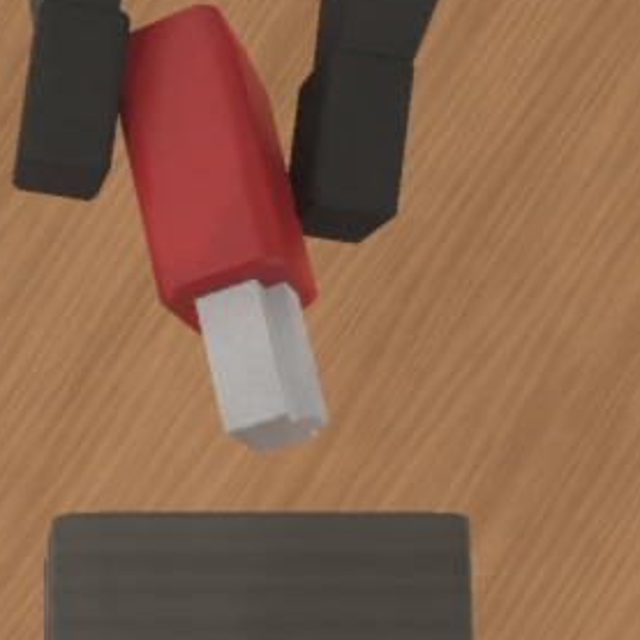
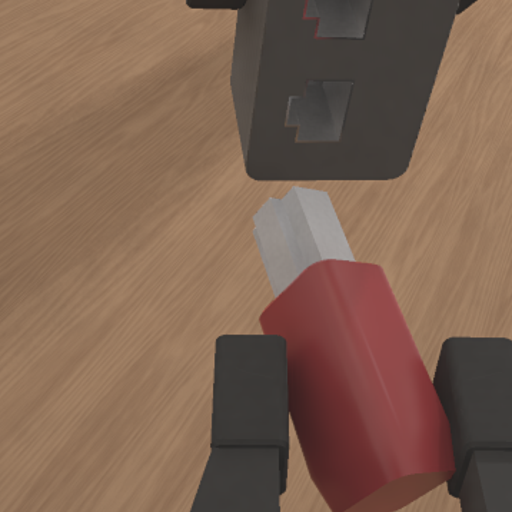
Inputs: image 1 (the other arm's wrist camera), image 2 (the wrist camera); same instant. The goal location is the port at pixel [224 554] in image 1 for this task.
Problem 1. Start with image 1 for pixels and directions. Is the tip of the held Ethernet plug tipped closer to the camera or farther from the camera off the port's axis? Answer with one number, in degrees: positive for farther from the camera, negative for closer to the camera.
-7
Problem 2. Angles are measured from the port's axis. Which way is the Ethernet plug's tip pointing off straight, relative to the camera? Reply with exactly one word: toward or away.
toward
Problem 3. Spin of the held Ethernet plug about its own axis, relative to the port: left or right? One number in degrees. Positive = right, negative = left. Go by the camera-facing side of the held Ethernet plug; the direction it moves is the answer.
-25
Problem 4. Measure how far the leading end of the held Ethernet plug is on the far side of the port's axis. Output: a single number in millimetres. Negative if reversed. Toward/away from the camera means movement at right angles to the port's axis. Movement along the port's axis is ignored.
+10.2
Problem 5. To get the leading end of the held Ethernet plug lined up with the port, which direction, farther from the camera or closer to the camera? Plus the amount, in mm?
10.2 mm closer
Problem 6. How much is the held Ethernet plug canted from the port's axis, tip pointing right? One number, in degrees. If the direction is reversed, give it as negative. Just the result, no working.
+11
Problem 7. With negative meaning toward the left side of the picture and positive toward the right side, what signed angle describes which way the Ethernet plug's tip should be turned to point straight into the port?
-11°
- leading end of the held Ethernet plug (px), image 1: [272, 436]
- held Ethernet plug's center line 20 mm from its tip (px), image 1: [231, 260]
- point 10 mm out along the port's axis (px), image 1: [222, 450]
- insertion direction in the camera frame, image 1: [0.00, 0.99, -0.11]
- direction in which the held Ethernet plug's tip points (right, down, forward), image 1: [0.17, 0.95, -0.26]
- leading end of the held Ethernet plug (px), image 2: [288, 210]
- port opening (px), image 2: [324, 111]
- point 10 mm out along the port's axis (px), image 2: [336, 153]
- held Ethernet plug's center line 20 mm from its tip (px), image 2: [330, 321]
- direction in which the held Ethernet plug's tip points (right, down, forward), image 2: [-0.28, -0.80, 0.53]
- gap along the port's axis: 12.8 mm
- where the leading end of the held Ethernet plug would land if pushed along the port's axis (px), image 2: [276, 155]
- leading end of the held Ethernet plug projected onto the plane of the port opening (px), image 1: [274, 560]
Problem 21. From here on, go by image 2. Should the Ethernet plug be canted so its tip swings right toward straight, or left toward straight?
Right
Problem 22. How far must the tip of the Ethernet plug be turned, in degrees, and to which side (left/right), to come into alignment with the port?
7 degrees, right
